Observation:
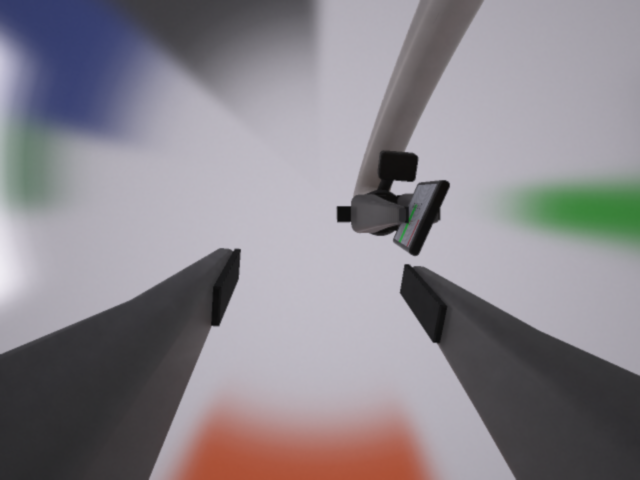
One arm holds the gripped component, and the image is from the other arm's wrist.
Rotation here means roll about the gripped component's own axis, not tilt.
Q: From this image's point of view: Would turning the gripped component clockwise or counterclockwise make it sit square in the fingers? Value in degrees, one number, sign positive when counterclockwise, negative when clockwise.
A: 24

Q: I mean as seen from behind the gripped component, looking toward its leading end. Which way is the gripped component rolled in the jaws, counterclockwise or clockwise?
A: Counterclockwise

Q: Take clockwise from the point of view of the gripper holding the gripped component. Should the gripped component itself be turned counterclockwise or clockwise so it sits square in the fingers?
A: Clockwise
